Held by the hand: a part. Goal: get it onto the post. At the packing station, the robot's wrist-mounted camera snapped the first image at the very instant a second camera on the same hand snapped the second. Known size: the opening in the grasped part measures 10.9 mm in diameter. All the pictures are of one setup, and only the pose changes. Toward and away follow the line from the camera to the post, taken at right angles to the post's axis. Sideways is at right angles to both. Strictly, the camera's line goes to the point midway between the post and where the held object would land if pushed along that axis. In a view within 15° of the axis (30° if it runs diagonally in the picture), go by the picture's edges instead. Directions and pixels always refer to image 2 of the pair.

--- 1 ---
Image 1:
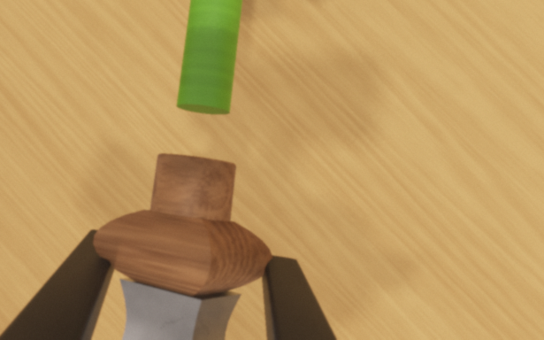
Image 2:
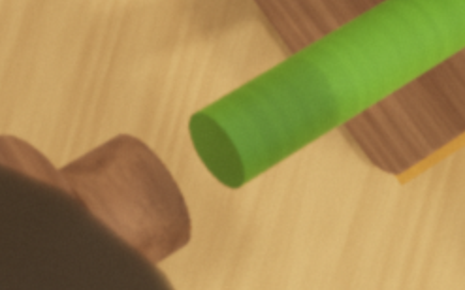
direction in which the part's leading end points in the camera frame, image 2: [0.83, -0.43, 0.36]

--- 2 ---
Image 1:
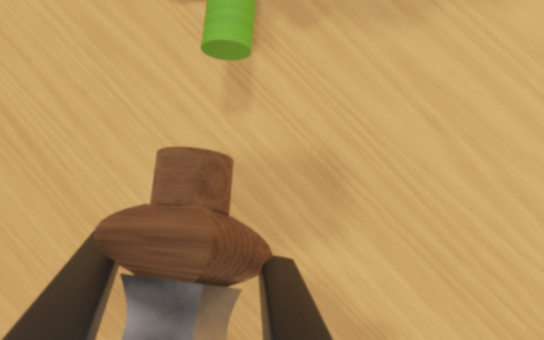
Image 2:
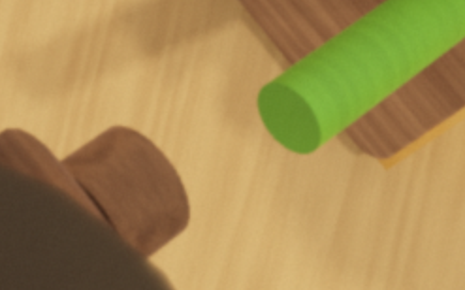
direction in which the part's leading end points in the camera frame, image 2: [0.75, -0.46, 0.47]

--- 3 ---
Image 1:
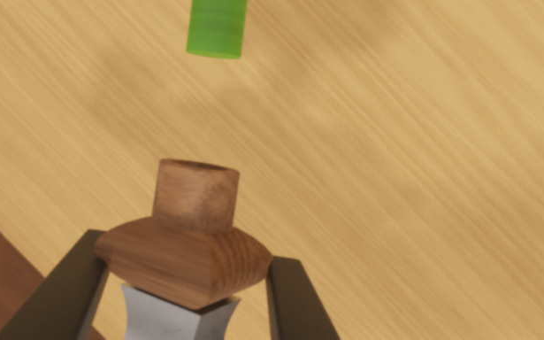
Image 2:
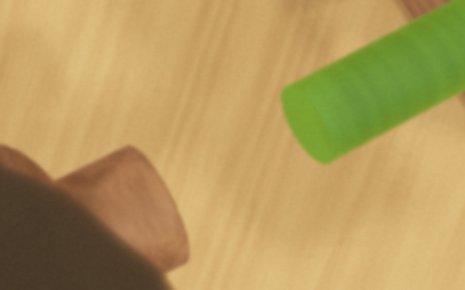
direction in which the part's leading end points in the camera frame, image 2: [0.89, -0.40, 0.22]

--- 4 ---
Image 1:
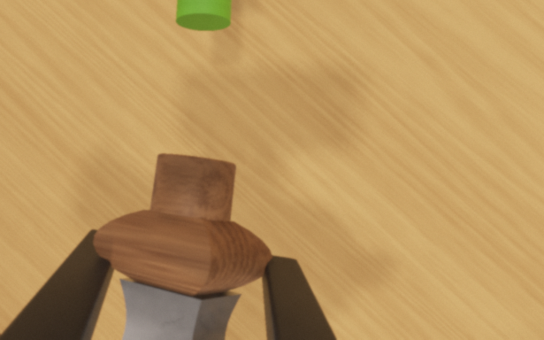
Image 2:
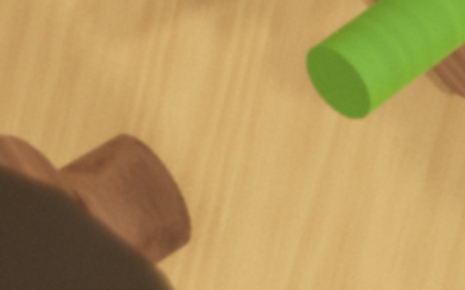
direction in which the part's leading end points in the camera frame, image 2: [0.83, -0.43, 0.36]

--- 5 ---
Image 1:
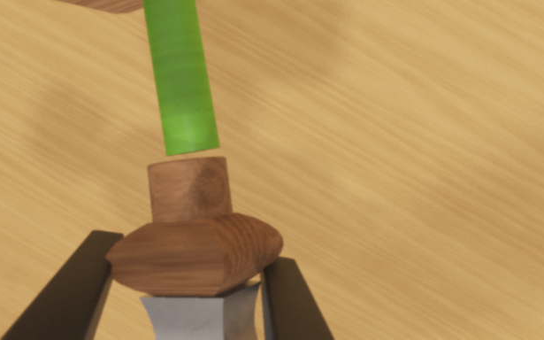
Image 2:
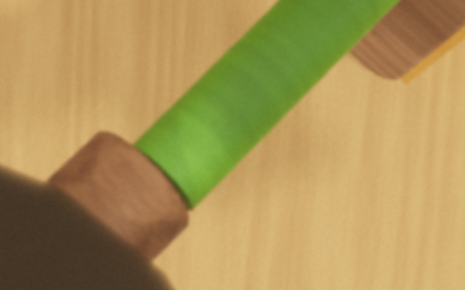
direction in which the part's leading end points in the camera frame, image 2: [0.72, -0.64, 0.28]

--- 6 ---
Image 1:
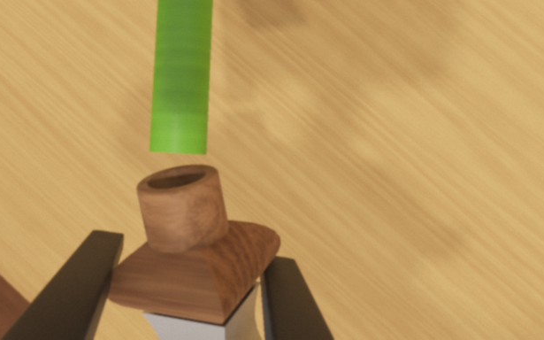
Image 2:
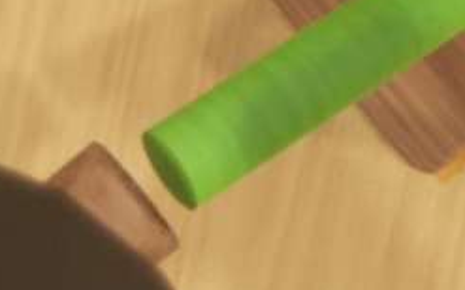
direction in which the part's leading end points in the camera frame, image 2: [0.77, -0.64, -0.05]
